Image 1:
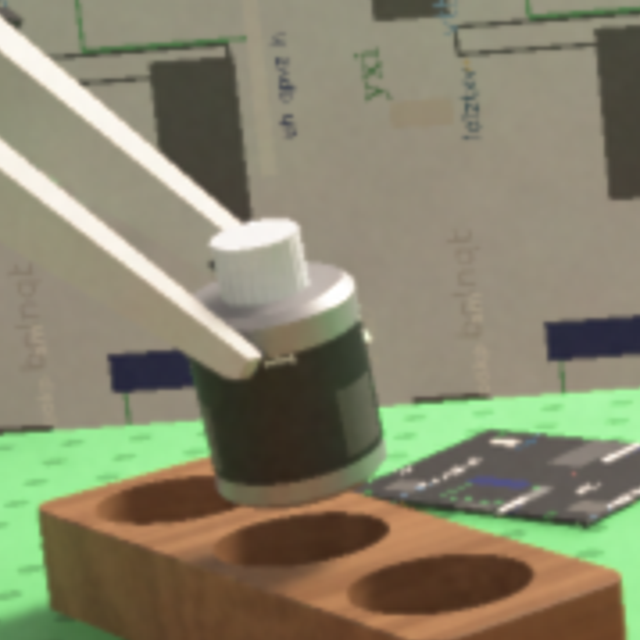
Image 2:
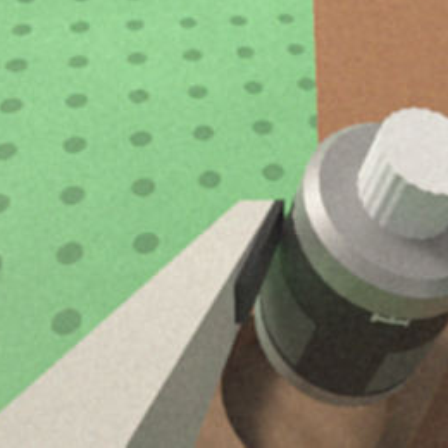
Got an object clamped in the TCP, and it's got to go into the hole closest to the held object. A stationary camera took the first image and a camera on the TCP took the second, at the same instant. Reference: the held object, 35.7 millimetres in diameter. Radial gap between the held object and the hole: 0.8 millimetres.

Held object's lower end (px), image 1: (304, 476)
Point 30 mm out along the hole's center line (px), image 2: (330, 293)
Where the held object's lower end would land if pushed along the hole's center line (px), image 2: (328, 357)
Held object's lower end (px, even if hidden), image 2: (338, 318)
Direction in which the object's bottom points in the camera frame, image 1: [0.14, 0.94, 0.31]
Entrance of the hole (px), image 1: (301, 538)
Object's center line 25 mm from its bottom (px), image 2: (376, 249)
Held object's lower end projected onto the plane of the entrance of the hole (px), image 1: (311, 544)

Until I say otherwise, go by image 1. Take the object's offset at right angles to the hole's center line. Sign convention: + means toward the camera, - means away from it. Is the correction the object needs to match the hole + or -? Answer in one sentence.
The correction is -.

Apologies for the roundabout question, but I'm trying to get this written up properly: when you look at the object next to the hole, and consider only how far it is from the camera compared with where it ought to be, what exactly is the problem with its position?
It's too close to the camera
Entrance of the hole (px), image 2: (310, 375)
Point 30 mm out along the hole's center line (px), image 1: (286, 401)

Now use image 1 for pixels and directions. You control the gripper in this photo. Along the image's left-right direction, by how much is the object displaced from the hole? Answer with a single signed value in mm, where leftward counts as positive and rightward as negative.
-2 mm

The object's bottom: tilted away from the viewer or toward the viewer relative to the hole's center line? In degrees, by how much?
6° away

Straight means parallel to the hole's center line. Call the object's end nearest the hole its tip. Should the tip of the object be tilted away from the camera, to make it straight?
No

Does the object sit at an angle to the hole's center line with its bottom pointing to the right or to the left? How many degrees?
5° right

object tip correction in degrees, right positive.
-5
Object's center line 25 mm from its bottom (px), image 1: (281, 365)
